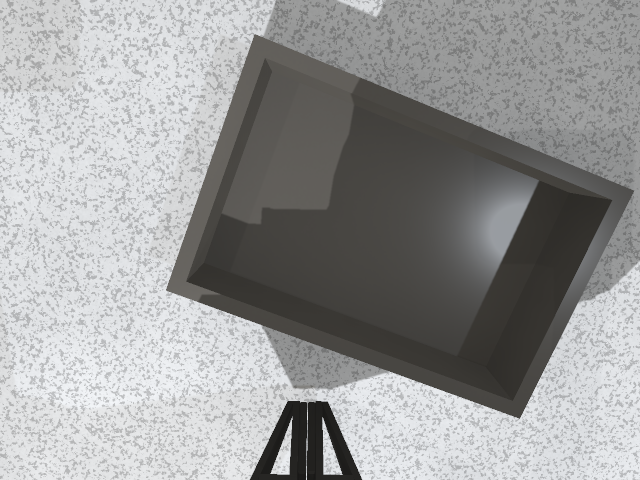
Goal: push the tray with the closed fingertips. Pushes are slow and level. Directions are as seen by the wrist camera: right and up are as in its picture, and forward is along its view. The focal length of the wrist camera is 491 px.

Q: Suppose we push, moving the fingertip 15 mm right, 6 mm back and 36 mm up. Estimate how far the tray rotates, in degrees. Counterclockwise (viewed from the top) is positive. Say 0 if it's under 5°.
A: 0

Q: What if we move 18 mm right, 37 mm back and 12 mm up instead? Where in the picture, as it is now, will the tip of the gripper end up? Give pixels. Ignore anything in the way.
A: (383, 410)
